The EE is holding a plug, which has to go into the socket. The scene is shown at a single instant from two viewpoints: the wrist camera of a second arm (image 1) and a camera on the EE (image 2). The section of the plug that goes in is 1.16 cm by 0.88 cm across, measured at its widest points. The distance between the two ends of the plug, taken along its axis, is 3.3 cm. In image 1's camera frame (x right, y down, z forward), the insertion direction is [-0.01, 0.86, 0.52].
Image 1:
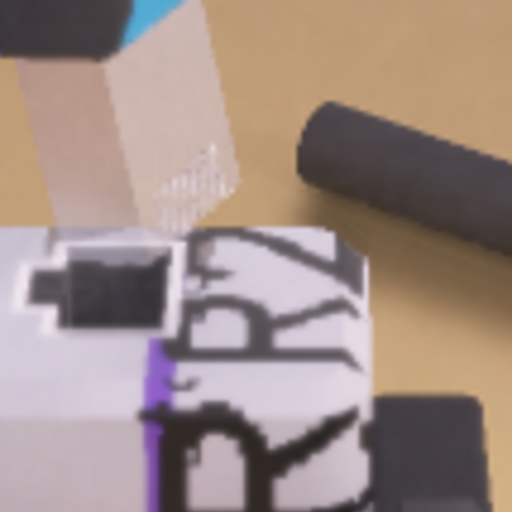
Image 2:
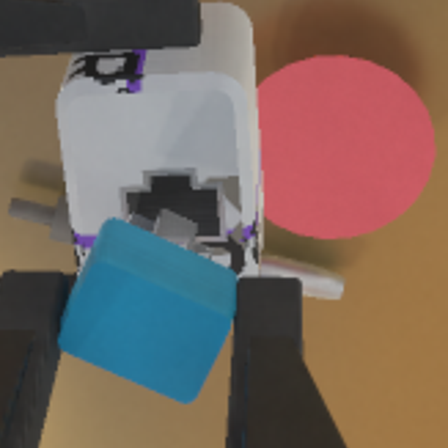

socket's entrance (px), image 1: (115, 287)
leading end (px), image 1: (154, 223)
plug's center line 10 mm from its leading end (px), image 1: (120, 78)
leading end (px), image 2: (162, 251)
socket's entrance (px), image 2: (173, 214)
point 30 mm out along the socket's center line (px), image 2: (157, 325)
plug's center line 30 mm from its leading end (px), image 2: (146, 325)
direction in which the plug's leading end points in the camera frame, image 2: [-0.01, -0.33, 0.94]
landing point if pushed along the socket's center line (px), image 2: (165, 233)
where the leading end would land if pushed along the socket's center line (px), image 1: (156, 297)
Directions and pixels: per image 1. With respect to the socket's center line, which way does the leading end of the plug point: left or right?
right
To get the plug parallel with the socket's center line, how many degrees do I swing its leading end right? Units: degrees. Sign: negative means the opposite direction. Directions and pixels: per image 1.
-10.7
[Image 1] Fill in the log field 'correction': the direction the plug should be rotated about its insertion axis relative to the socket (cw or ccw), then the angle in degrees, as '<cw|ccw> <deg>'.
ccw 28.4
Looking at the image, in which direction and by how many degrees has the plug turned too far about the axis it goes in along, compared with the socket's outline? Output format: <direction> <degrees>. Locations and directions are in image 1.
clockwise 28.4
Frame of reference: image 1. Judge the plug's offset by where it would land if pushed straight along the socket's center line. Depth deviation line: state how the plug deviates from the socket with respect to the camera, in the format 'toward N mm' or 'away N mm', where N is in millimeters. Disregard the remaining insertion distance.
toward 1.5 mm
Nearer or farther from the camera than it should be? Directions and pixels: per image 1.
nearer
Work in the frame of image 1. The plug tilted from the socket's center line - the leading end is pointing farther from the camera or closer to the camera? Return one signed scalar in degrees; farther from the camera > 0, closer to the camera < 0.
-2.0
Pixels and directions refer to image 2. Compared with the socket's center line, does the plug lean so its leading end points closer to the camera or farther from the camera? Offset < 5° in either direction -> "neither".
farther
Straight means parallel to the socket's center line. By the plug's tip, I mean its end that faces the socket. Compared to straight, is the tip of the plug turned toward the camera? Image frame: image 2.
No
